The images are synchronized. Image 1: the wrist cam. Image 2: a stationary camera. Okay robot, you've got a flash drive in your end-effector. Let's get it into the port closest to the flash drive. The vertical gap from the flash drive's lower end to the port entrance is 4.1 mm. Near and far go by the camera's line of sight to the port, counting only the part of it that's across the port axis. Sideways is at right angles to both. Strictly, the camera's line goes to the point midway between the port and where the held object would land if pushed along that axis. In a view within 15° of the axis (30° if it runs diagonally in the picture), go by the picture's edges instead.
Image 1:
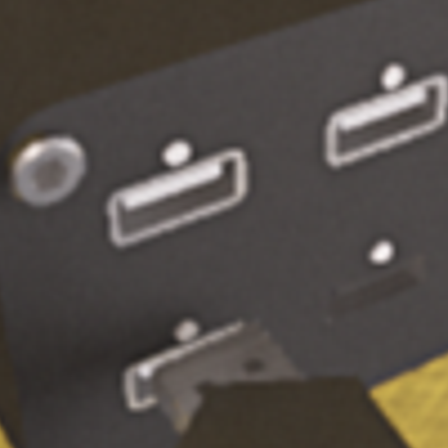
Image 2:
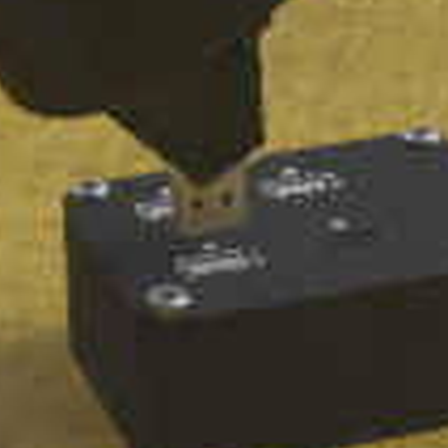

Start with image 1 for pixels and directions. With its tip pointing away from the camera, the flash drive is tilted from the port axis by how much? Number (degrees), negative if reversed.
2
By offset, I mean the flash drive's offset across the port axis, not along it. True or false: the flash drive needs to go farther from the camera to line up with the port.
True
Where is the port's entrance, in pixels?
(187,366)
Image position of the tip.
(204,357)
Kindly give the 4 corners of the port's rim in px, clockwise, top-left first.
(131,371), (241,327), (241,361), (134,405)
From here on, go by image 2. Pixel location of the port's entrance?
(220,262)
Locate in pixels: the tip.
(209,227)
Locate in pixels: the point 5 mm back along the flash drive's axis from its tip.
(208,200)
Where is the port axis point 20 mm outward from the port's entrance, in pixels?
(218,152)
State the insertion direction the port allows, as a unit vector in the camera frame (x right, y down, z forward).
[0.04, 0.89, 0.45]
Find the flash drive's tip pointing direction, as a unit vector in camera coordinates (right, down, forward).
[0.06, 0.91, 0.41]
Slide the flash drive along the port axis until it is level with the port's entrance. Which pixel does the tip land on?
(209,249)
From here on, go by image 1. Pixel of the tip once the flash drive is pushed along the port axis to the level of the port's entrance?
(185,332)
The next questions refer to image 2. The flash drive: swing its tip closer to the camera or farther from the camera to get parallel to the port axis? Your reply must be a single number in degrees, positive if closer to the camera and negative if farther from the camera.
-2
